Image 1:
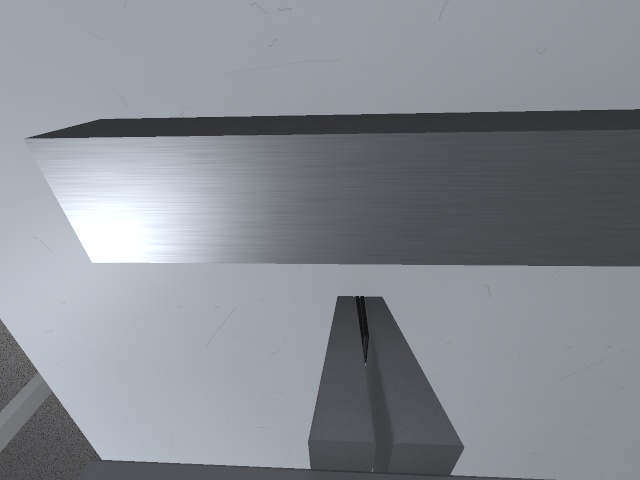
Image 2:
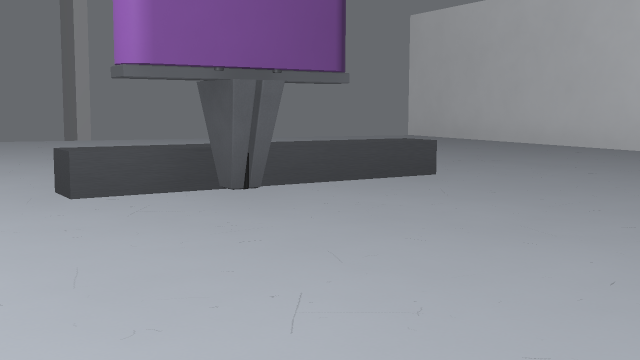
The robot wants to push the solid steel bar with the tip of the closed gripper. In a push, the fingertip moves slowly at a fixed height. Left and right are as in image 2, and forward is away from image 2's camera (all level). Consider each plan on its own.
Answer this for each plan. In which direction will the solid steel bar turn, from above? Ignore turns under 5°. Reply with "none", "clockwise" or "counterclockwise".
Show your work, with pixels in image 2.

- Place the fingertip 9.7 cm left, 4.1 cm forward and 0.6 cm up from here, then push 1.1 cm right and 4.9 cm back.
Center of mass: (270, 162)
Path: (86, 169) to (75, 177)
Looking along the push, its line passes 11.2 cm right of the center of mass.
Pushing on the right turns it counterclockwise.
Answer: counterclockwise

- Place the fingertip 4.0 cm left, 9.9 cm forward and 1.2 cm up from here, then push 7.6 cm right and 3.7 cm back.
Center of mass: (270, 162)
Path: (197, 153) to (308, 157)
Looking along the push, its line passes 0.1 cm left of the center of mass.
That leaves almost no lever to turn it.
Answer: none

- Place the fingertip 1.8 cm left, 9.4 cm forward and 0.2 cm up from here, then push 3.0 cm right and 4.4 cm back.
Center of mass: (270, 162)
Path: (229, 168) to (268, 175)
Looking along the push, its line passes 1.3 cm right of the center of mass.
Pushing on the right turns it counterclockwise.
Answer: counterclockwise
